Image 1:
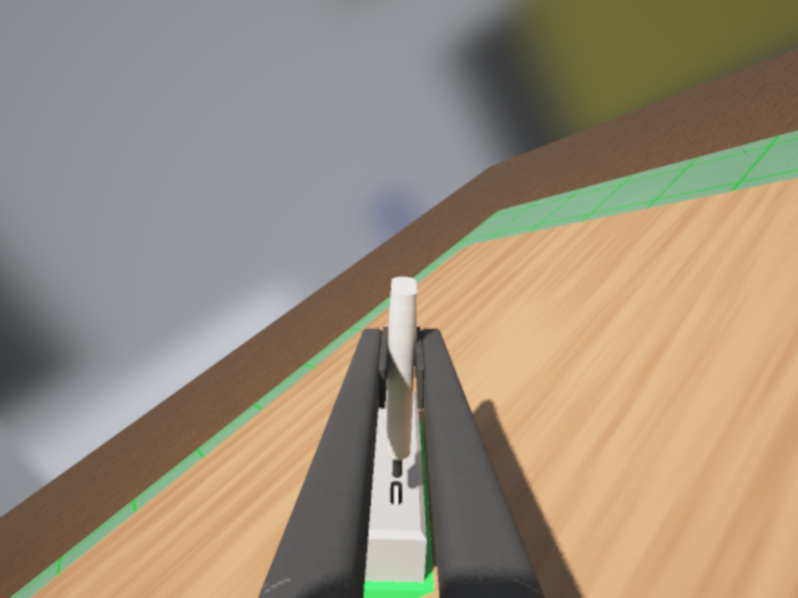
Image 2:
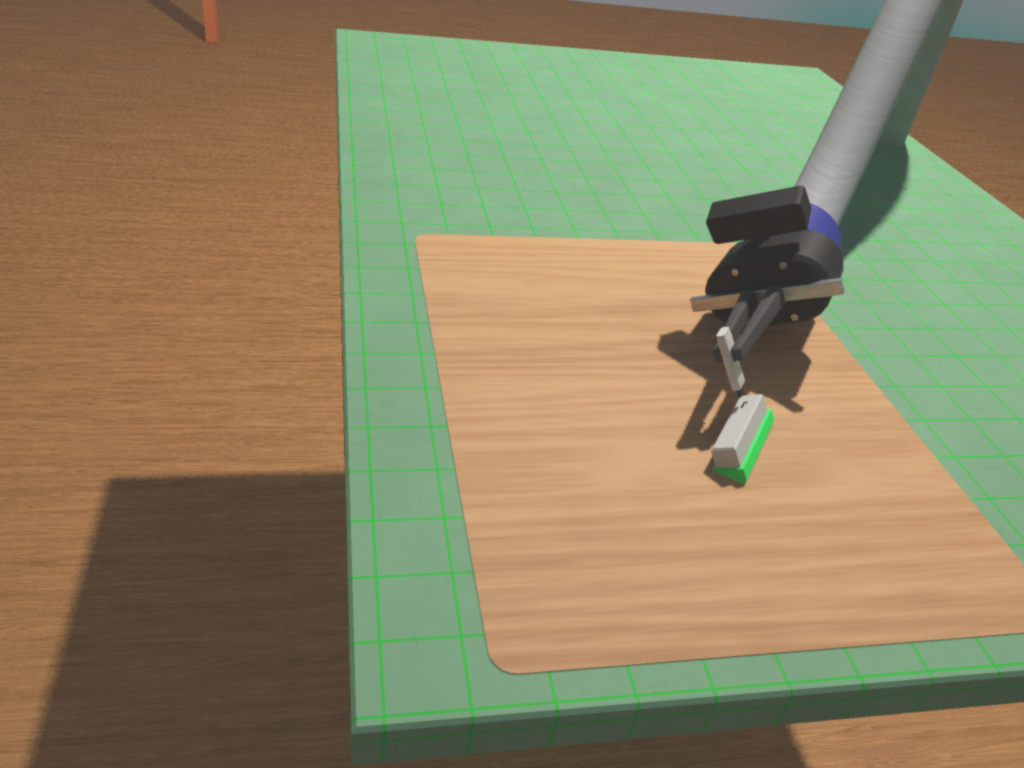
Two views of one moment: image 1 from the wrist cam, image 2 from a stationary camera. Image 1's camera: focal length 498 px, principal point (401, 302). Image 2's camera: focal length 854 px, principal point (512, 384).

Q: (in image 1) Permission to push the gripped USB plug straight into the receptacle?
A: Yes. It's lined up and straight, so push it straight in.
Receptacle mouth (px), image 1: (396, 492)
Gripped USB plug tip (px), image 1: (397, 467)
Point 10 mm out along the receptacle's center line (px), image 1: (397, 457)
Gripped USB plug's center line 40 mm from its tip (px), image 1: (403, 311)
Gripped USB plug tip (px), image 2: (741, 395)
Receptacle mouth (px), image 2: (744, 404)
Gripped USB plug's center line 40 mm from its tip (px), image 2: (725, 339)
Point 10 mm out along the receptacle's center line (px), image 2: (740, 391)
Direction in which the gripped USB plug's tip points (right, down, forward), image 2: [0.35, 0.87, 0.35]
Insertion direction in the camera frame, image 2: [0.35, 0.87, 0.35]
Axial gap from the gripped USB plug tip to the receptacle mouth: 7.2 mm
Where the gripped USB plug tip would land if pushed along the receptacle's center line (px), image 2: (744, 404)
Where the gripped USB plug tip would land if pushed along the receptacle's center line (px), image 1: (396, 492)
